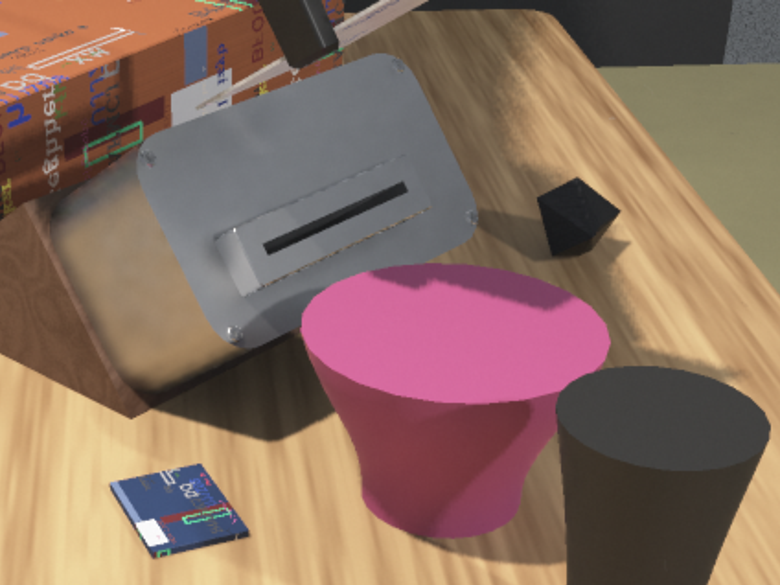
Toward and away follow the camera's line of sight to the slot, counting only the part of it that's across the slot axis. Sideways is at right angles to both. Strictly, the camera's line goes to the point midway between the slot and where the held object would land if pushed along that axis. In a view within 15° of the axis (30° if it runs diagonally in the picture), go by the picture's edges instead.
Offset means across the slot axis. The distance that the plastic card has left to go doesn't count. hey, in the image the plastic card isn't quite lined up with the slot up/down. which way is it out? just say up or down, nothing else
up
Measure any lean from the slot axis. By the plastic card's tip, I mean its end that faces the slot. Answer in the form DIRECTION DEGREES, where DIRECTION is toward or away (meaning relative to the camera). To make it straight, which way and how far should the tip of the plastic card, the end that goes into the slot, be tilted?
toward 5
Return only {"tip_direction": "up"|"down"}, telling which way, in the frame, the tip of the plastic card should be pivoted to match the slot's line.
{"tip_direction": "down"}
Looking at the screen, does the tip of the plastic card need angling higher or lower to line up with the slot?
Lower
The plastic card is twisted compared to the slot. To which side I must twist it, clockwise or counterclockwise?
Clockwise
